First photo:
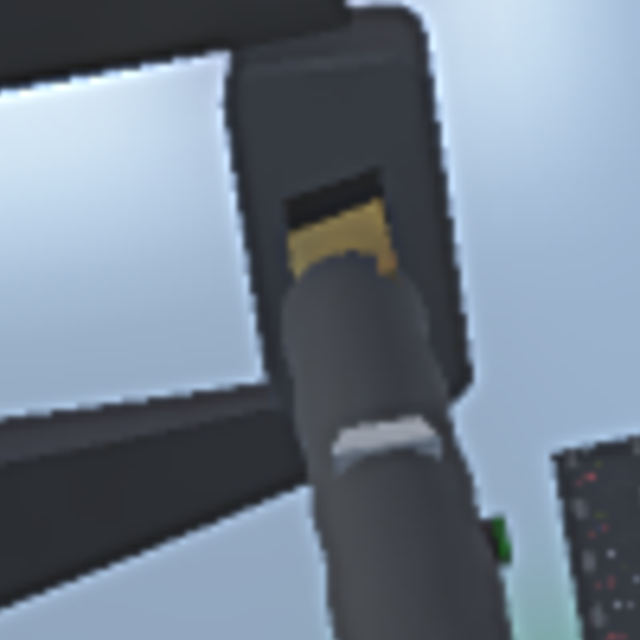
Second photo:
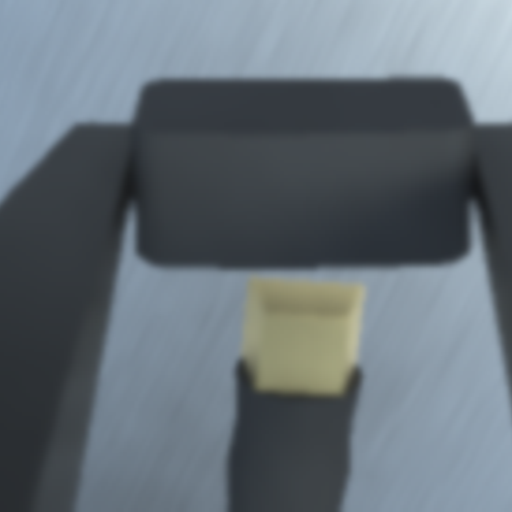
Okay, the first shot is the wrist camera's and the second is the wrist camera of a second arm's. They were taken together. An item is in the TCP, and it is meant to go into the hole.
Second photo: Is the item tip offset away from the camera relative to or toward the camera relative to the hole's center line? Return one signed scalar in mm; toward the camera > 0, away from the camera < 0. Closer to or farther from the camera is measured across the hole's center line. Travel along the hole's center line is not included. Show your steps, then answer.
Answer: The second photo: tip at (307, 297), hole at (304, 240)
The first photo: tip at (341, 272), hole at (339, 244)
Let g be the gap along the axis, d the offset away from the second photo's camera, and s the offset to the right in the second photo
s ≈ 0.2 mm
In the second photo it looks 6.6 mm out along the axis: 0.91 g - 0.42 d = 6.6
In the first photo it looks 0.1 mm across the axis (right is positive): 0.99 d - 0.14 s = 0.1
Solving: g = 7.3 mm, d = 0.1 mm
So: -0.1

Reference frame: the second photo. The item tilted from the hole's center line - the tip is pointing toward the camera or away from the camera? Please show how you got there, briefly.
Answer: Tip at (307, 297)
30 mm back along its center line: (284, 499)
If it were straight, that would be at (307, 510)
The difference has a component of 10.4 px away from the camera
At about 4.51 px/mm, that's 10.4 / 4.51 = 2.3 mm
Its rear end leans asin(2.3 / 30) = 4° that way, so its tip points toward the camera
So: toward

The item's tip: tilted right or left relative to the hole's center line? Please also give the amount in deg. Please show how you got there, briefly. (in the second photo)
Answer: Tip at (307, 297)
30 mm back along its center line: (284, 499)
If it were straight, that would be at (307, 510)
The difference has a component of 22.8 px left
At about 8.75 px/mm, that's 22.8 / 8.75 = 2.6 mm
Its rear end leans asin(2.6 / 30) = 5° that way, so its tip points right
So: right, 5 degrees
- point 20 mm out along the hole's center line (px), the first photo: (341, 333)
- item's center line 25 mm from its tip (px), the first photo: (373, 413)
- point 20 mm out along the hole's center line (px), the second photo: (305, 393)
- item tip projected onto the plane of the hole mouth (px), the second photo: (307, 240)
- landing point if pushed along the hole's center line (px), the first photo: (340, 242)
